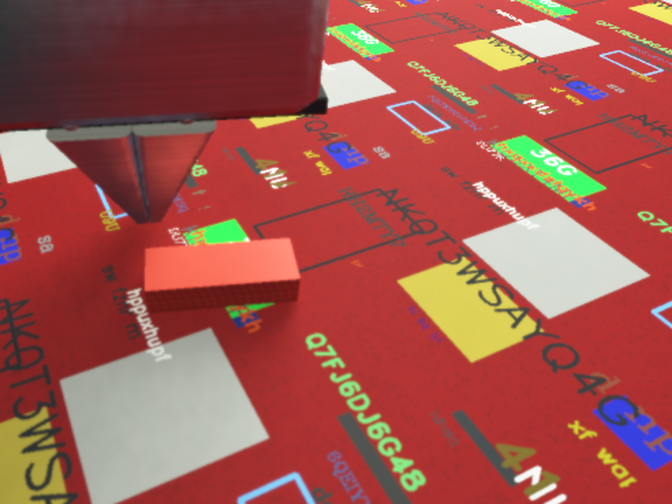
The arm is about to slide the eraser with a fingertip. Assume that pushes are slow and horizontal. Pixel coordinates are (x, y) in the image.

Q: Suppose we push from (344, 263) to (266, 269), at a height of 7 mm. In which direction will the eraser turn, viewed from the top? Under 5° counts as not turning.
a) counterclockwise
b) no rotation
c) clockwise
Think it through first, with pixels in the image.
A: In the image, it goes mostly left.
The center of mass is at (221, 274).
The push's line passes through the center of mass.
Pushing left, through the center of mass, slides it with almost no turn.
Answer: b
